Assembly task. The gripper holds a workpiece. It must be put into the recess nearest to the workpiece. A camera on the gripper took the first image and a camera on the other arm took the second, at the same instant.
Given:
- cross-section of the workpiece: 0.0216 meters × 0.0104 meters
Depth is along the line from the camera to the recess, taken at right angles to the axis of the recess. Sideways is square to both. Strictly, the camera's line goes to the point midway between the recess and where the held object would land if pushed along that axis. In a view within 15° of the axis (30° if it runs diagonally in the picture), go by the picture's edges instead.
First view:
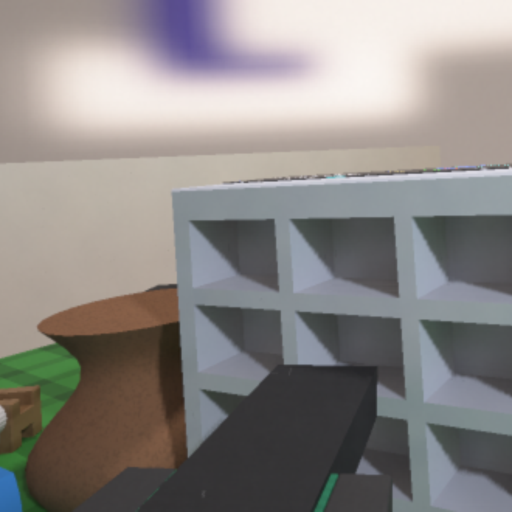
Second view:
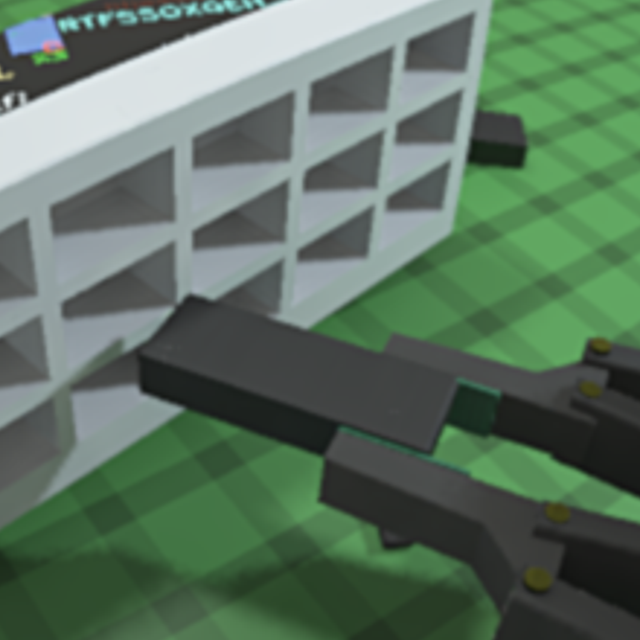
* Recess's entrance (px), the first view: (347, 353)
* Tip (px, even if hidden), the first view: (328, 388)
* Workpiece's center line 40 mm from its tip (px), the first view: (261, 493)
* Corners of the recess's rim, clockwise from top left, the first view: (294, 311), (400, 318), (406, 399), (299, 385)
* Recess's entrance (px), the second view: (122, 304)
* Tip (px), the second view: (161, 340)
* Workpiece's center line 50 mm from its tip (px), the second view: (399, 419)
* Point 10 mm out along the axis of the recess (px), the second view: (154, 329)
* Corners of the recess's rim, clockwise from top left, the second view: (60, 302), (176, 239), (177, 306), (68, 370)
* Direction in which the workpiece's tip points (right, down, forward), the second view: [-0.88, -0.31, 0.37]
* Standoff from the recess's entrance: 10 mm
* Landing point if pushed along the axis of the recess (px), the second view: (129, 315)
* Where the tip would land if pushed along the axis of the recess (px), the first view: (354, 370)
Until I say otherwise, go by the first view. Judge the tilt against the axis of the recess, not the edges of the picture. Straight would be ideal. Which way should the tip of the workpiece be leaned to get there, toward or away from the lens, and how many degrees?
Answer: Toward the lens, 19°
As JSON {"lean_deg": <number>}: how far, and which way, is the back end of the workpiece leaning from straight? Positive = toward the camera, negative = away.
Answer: {"lean_deg": 19}
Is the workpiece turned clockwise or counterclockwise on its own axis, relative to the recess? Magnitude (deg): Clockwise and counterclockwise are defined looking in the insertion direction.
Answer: Clockwise, 3°
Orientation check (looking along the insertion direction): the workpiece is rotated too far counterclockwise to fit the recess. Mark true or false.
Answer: False
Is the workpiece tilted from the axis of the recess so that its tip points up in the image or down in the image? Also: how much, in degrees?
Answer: Up, 10°
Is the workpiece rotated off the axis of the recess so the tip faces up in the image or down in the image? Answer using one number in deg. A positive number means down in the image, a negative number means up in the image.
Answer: -10
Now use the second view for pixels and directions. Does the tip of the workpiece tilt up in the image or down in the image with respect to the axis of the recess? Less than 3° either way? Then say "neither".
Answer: Down
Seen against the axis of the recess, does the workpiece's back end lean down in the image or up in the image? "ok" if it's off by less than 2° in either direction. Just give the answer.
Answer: Up
